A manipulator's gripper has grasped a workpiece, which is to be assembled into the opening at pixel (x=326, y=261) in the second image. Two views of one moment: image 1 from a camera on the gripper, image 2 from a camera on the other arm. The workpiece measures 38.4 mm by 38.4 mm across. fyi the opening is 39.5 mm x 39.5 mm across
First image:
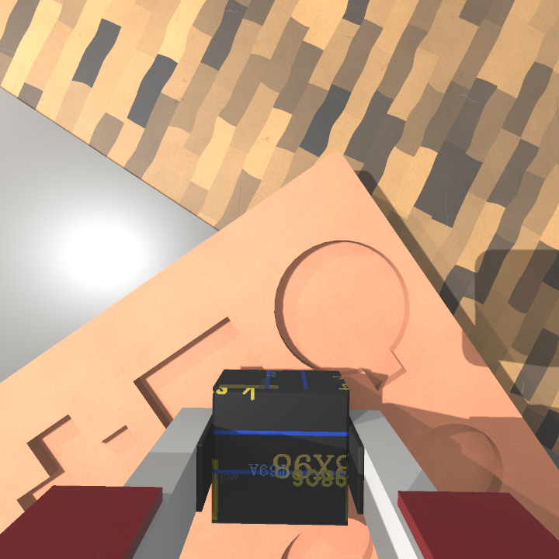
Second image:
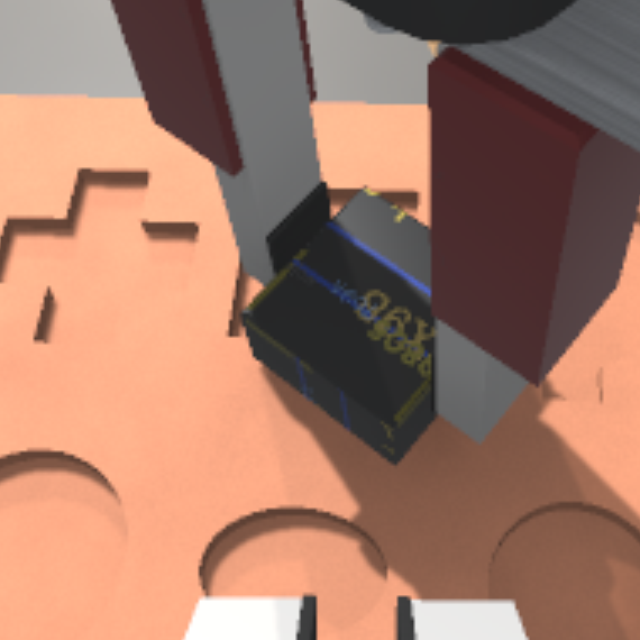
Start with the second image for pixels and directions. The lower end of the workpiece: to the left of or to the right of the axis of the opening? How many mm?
9.4 mm right
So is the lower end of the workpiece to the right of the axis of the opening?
Yes
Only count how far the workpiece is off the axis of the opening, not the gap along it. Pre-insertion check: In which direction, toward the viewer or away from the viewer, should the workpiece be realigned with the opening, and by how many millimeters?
Away from the viewer, 23.2 mm
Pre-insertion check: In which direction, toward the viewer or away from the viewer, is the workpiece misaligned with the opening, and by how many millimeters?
Toward the viewer, 23.2 mm
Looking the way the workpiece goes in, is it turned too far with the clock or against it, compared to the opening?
With it
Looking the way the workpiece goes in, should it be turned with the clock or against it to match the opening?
Against it
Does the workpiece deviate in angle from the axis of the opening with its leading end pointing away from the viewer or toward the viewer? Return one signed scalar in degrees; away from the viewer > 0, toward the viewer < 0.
0
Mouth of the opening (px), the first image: (212, 396)
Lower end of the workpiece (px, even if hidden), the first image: (280, 426)
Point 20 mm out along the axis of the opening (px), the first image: (199, 420)
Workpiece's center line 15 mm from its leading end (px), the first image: (280, 447)
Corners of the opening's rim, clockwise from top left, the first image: (132, 381), (227, 316), (293, 411), (198, 475)
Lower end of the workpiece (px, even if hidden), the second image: (381, 344)
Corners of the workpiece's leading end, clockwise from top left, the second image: (369, 240), (503, 331), (394, 462), (259, 358)
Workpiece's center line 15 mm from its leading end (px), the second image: (378, 311)
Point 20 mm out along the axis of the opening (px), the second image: (318, 212)
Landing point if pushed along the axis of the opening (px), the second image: (381, 348)
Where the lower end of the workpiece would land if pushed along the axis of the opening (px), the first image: (280, 423)
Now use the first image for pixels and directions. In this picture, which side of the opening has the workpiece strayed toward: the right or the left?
It has strayed toward the right.
